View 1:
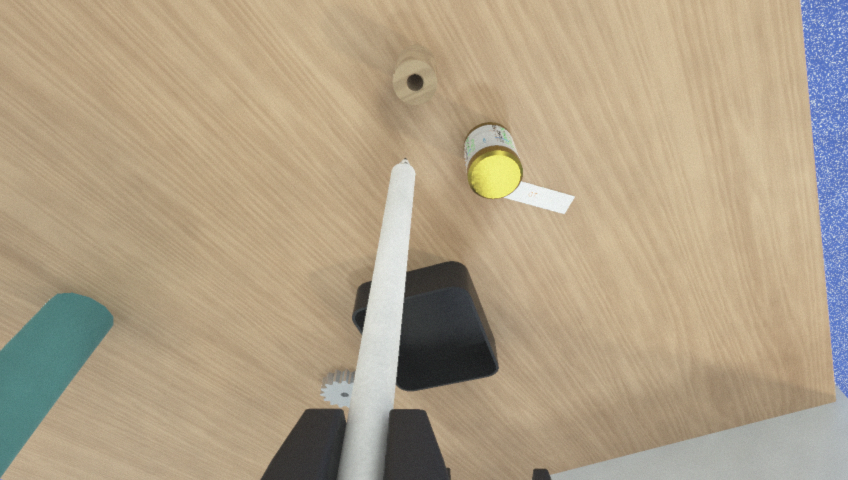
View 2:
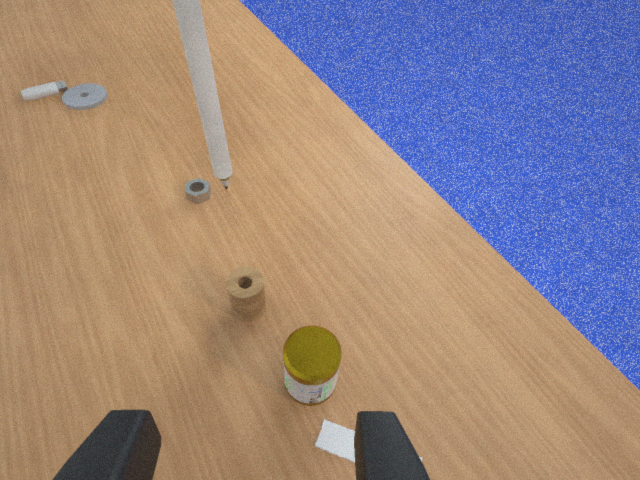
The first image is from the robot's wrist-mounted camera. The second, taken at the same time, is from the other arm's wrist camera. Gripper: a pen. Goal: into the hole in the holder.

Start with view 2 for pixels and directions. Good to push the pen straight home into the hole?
No. Shift the pen 1.4 mm right and 0.8 mm farther from the camera. Then slide it straight in.
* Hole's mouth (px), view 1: (415, 83)
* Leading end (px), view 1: (405, 158)
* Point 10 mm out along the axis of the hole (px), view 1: (414, 89)
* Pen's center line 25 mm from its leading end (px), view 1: (400, 195)
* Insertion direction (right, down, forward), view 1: [0.00, -0.62, 0.79]
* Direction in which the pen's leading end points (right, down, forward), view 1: [0.02, -0.64, 0.76]
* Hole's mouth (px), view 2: (245, 282)
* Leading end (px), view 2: (226, 188)
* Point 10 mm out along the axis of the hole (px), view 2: (243, 273)
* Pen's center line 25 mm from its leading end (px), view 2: (218, 149)
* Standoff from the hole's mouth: 85.2 mm
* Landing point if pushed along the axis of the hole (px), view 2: (243, 283)
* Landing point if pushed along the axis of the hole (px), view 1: (413, 85)
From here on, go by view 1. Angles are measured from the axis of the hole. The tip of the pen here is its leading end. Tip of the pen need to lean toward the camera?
No
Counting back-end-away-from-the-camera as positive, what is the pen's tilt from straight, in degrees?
2 degrees
